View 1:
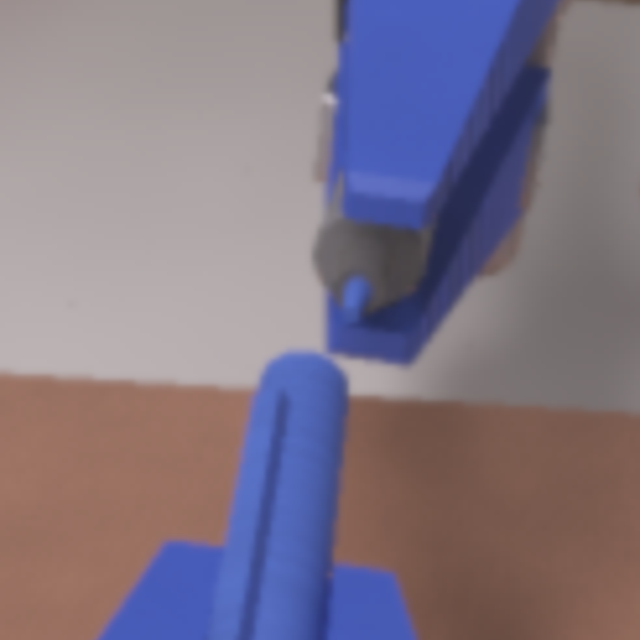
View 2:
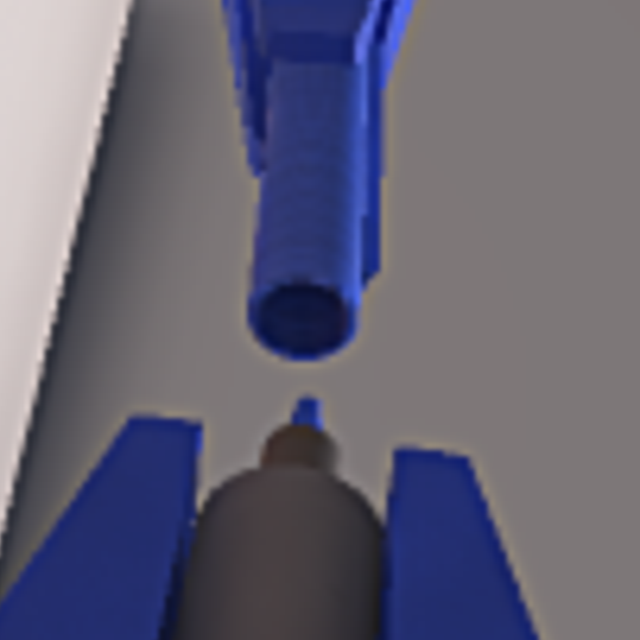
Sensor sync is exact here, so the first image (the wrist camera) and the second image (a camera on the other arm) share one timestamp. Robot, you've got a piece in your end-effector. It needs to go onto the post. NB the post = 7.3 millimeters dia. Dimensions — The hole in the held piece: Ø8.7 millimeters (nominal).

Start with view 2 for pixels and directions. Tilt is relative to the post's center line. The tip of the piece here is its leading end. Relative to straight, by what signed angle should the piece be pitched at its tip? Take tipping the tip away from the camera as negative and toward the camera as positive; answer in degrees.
+5°
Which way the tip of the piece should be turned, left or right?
It should be turned to the left.
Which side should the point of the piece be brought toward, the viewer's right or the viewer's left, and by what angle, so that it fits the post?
The viewer's left, 3°
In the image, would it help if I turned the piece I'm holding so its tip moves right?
No
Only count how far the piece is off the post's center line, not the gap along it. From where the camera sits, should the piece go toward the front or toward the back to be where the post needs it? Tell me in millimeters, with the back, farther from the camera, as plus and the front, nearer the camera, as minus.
-3.1 mm
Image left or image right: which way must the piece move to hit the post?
Image right
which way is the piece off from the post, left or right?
left
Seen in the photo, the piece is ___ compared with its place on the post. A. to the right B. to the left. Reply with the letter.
B
